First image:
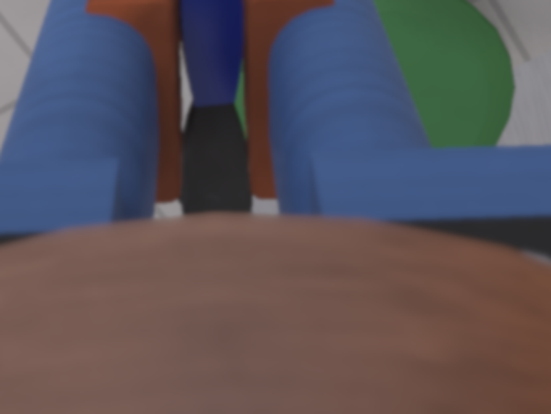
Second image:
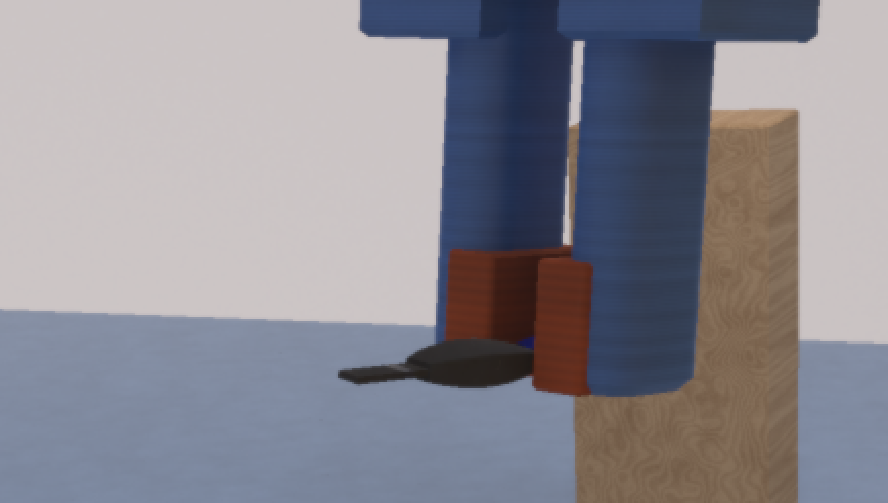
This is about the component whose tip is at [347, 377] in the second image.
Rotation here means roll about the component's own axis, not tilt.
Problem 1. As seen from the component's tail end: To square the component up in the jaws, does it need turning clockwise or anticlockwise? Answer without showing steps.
clockwise
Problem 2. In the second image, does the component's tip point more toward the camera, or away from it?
toward
